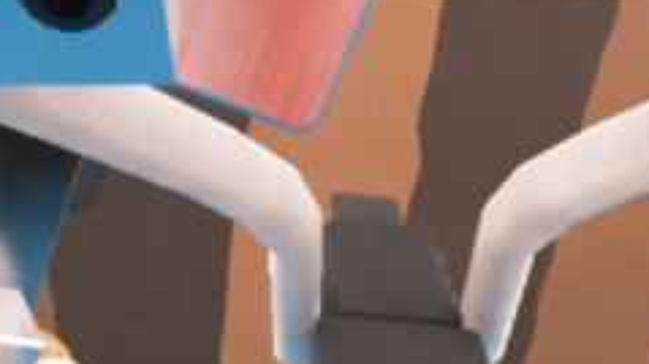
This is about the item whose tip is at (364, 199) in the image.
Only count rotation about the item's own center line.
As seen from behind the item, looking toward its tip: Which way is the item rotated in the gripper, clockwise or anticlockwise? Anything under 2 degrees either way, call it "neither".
Clockwise
